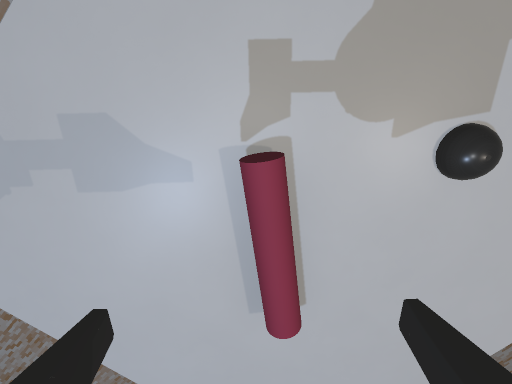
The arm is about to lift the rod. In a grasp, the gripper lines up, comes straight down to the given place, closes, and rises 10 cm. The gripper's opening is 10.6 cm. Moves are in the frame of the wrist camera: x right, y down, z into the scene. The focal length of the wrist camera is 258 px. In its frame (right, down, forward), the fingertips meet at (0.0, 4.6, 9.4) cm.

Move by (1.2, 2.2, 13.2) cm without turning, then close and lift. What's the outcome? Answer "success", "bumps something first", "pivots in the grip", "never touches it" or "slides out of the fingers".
success

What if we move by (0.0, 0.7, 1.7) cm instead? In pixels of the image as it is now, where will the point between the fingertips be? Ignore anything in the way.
(256, 313)

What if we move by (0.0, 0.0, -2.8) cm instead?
(257, 370)
